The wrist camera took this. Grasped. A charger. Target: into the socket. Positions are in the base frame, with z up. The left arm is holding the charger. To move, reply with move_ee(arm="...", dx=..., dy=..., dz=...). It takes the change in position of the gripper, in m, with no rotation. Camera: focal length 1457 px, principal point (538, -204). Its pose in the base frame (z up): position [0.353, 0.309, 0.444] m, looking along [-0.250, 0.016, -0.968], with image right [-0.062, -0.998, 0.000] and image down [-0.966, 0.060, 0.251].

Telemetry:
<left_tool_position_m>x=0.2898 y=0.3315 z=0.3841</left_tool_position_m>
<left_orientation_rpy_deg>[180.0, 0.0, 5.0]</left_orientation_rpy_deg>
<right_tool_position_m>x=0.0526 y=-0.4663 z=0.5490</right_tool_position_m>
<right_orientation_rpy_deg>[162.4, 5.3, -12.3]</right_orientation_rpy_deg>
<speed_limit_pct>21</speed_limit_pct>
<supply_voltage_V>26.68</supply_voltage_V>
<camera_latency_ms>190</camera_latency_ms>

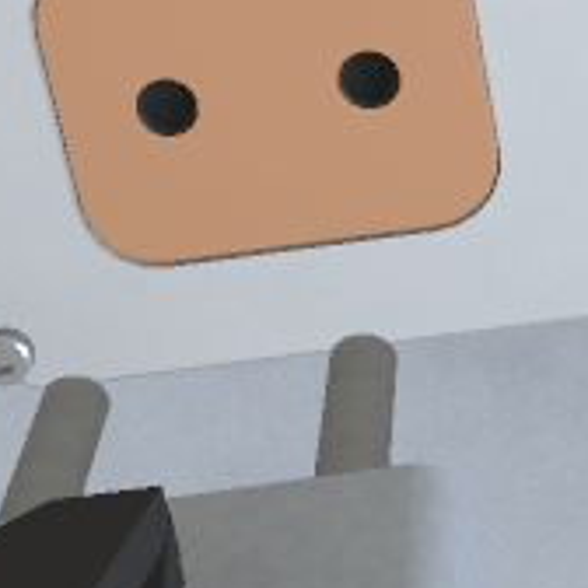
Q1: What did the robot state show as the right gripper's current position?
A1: x=0.0526 y=-0.4663 z=0.5490

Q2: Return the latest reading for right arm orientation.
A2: [162.4, 5.3, -12.3]

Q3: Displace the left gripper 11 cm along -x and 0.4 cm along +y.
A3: move_ee(arm="left", dx=-0.1100, dy=0.0040, dz=0.0000)
